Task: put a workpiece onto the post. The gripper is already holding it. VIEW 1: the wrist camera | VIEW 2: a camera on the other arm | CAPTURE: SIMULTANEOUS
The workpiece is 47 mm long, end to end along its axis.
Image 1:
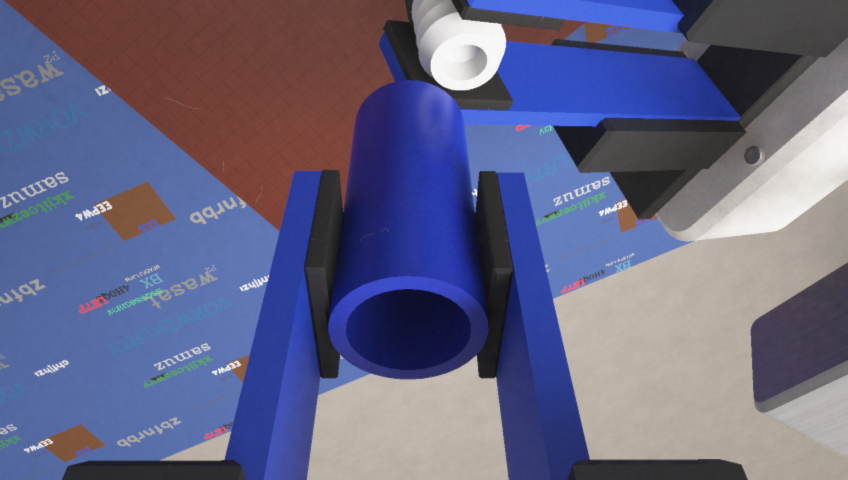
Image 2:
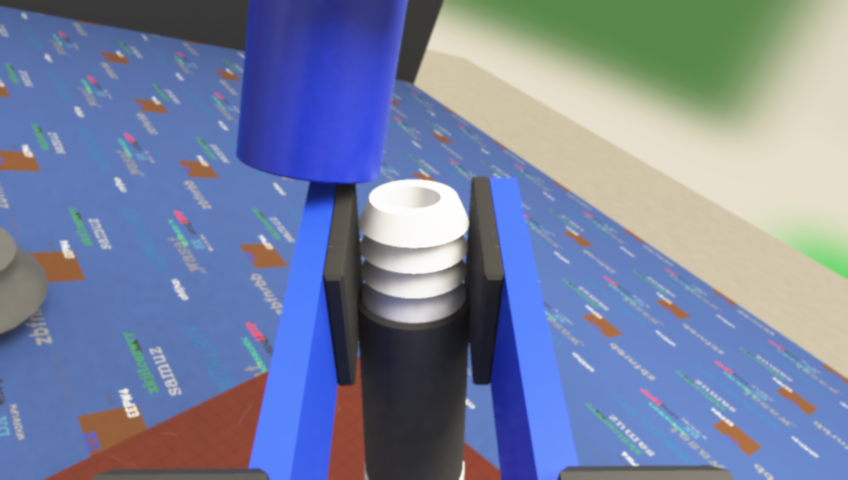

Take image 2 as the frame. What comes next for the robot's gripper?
Swing the workpiece's back end 10.8° to the left and 8.9° nearer to the camera, pivoting on its leading end. Shift the workpiece 14 mm to the right and 6 mm nearer to the camera. Then guide it straight on.
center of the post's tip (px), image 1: x=465, y=63
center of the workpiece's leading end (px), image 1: x=409, y=129
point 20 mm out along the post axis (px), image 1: x=485, y=148
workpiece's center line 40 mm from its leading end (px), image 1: x=408, y=290
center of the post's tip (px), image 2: x=413, y=197
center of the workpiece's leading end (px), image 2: x=309, y=164
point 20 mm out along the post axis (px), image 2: x=413, y=44
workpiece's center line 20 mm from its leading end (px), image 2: x=327, y=16
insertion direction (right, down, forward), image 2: [0.00, 0.89, 0.46]
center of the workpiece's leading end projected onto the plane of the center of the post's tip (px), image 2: x=310, y=182
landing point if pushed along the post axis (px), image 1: x=408, y=119

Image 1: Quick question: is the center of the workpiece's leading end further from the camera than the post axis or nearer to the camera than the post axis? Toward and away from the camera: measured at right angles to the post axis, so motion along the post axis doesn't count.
further

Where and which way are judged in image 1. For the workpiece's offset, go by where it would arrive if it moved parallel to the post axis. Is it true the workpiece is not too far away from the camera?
No
